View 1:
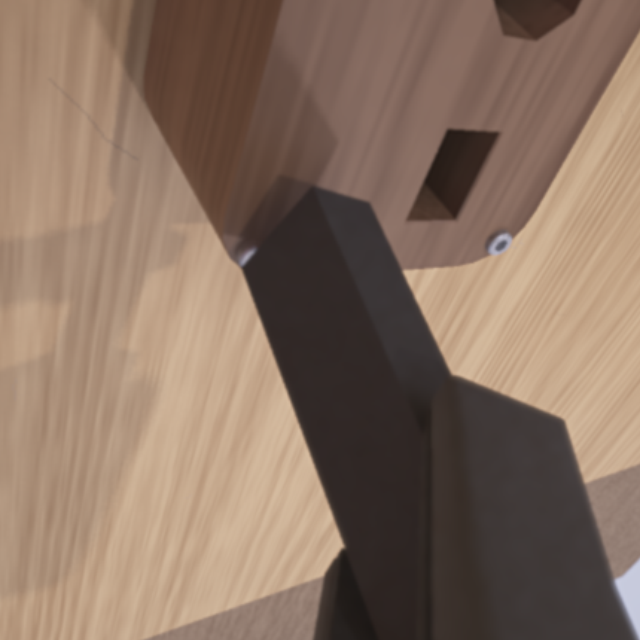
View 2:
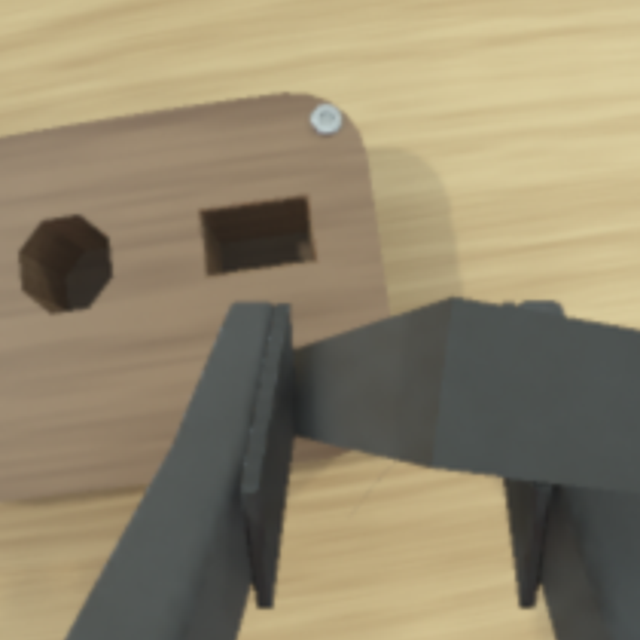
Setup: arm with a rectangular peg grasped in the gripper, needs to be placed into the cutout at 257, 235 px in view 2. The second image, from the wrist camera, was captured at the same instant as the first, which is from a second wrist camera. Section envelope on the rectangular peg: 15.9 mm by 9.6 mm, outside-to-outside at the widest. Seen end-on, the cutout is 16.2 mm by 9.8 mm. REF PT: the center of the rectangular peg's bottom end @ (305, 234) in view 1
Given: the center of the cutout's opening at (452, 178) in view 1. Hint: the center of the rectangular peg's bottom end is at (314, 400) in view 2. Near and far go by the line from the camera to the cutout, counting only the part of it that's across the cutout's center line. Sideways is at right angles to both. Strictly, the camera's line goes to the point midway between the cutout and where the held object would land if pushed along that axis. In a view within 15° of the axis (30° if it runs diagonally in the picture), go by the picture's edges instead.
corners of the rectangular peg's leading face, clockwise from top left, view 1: (312, 185), (369, 202), (298, 277), (240, 267)
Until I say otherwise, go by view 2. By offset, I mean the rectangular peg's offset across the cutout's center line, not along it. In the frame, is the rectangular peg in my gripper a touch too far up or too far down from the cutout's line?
down
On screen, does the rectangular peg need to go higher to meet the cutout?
Yes
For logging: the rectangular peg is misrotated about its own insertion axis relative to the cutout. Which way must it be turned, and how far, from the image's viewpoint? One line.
counterclockwise 16 degrees
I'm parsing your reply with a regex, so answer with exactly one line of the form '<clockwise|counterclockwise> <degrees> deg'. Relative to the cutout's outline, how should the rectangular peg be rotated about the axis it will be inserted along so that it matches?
counterclockwise 16 deg
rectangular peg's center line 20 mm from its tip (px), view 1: (360, 365)
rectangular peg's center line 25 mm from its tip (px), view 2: (351, 400)
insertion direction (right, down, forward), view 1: [-0.50, -0.71, 0.50]
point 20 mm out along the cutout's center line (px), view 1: (528, 269)
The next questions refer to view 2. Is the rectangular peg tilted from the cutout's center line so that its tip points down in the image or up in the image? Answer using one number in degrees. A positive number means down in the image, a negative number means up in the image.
-1
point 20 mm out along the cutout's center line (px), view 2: (247, 208)
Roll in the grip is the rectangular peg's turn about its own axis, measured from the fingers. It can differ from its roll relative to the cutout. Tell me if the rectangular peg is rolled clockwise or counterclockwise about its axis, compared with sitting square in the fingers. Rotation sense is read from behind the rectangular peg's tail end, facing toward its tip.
clockwise
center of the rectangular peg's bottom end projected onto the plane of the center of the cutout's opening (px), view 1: (288, 209)
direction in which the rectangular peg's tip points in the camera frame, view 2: [-0.24, 0.05, 0.97]
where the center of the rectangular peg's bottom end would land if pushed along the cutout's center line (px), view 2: (315, 400)
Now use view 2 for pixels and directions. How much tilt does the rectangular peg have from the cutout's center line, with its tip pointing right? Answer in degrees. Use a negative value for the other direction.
-10
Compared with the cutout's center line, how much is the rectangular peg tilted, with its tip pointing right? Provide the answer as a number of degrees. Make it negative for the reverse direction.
-10
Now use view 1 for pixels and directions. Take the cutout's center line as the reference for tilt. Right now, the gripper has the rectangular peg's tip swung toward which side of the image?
Right
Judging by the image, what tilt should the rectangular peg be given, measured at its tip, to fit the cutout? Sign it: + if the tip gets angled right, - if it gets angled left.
-9°
